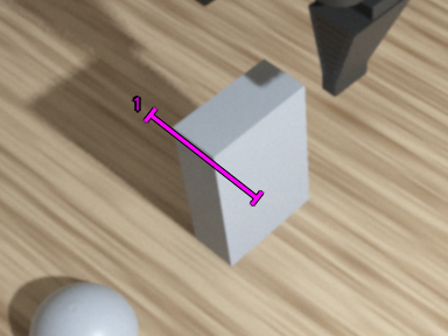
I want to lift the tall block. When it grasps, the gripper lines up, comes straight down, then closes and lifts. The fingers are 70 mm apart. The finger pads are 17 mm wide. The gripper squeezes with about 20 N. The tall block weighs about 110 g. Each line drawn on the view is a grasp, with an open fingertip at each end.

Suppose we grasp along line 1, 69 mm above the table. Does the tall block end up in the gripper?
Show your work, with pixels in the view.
Open fingertips: (150, 114) and (256, 198)
Way in: clear.
The fingers overlap it by 15 mm from their tips.
Width at the pads: 25 mm
Once gripped, the pads press on it head-on.
Weight: about 110 g
Center of mass: (247, 166), 24 mm horizontally from the middle of where it's gripped
The pads can hold that.
Answer: Yes.
